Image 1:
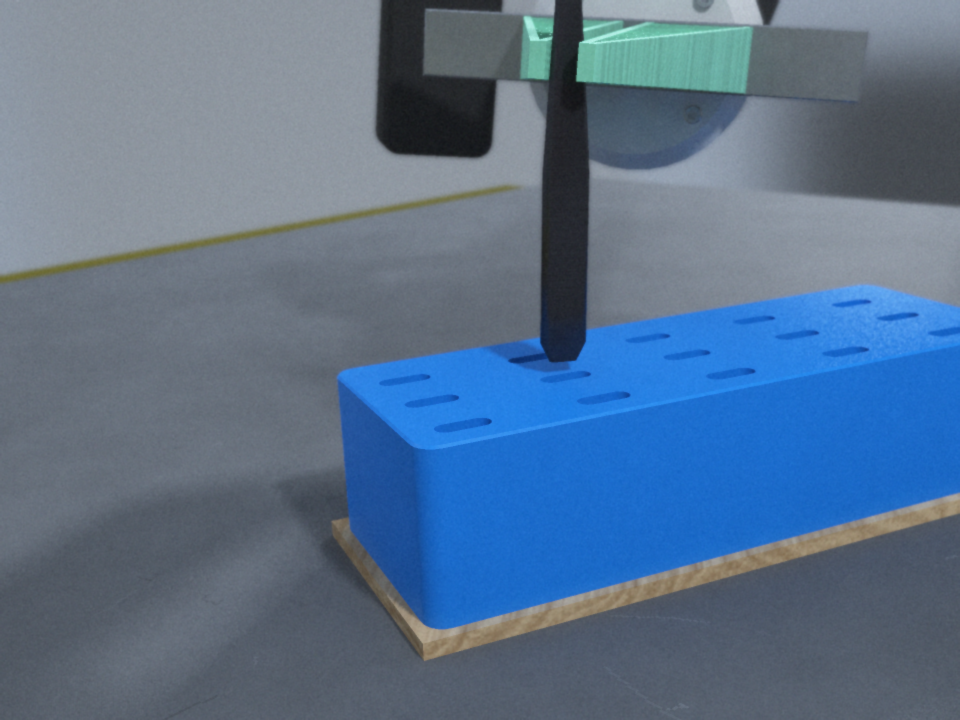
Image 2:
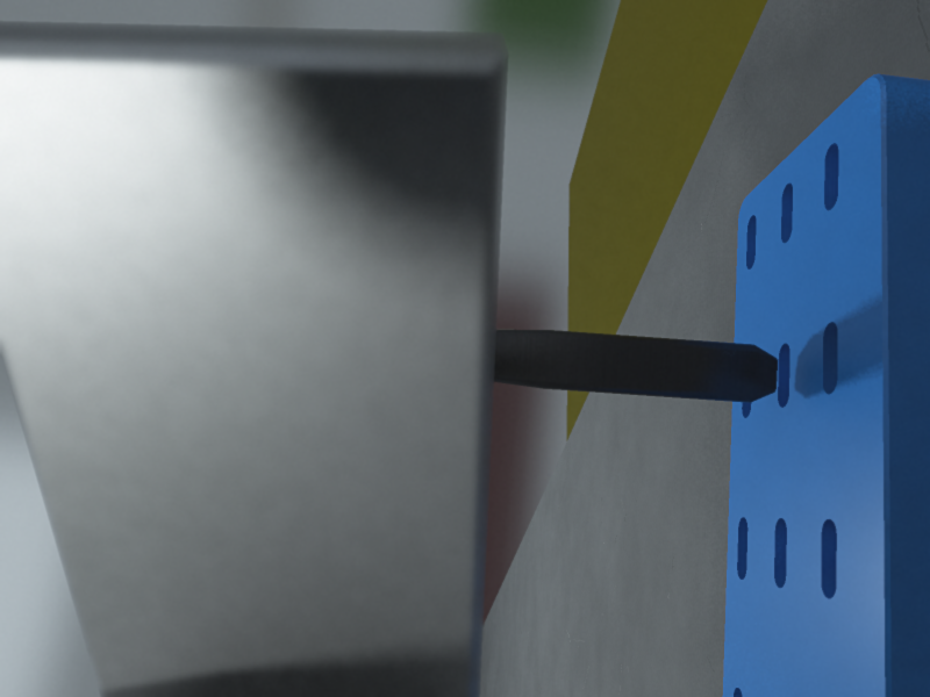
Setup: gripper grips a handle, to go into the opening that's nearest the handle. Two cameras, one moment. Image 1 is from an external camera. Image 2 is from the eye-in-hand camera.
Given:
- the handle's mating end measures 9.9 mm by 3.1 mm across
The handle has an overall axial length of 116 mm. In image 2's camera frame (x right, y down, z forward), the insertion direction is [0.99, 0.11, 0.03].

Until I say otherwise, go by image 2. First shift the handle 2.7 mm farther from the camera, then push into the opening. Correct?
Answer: No. Tilt the handle's rear end 2° up in the image, pivoting on its leading end. Twist it 10° counterclockwise, as seen from its rear end. Then make that move, and slide it straight in.

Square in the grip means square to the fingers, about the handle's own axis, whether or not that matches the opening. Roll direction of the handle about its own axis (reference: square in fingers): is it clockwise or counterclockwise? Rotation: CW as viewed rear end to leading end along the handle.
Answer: counterclockwise
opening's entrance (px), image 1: [565, 376]
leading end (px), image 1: [562, 360]
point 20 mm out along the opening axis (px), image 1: [563, 282]
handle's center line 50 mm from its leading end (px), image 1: [566, 116]
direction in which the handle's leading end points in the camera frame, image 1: [0.01, 0.96, 0.27]
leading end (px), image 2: [774, 375]
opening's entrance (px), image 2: [783, 375]
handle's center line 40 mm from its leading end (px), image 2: [539, 358]
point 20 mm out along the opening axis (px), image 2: [669, 362]
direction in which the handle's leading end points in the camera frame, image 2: [1.00, 0.07, 0.04]
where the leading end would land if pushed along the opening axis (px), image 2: [790, 376]
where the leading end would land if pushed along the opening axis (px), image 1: [563, 373]

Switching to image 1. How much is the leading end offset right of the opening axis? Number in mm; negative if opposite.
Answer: -0.5
